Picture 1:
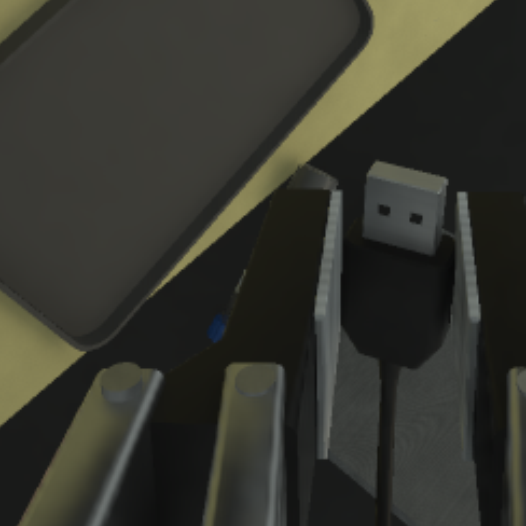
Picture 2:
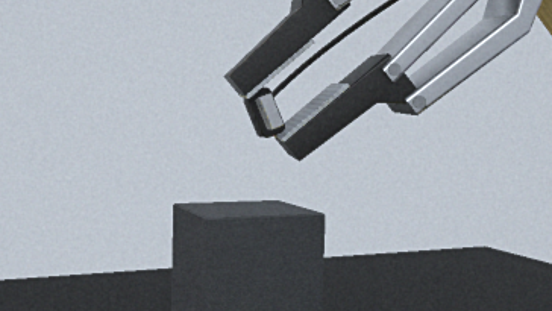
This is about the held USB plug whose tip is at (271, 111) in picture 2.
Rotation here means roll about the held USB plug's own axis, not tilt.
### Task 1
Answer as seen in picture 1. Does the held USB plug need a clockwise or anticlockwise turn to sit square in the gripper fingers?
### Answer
anticlockwise
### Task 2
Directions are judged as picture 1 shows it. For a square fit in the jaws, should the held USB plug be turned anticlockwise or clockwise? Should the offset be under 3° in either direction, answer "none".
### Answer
anticlockwise
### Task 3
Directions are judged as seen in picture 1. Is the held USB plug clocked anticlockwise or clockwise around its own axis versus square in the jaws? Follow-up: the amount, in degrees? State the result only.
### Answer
18° clockwise
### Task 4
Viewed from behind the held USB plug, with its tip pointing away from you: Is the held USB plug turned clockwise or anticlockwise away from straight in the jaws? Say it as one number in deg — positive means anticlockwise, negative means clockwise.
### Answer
18
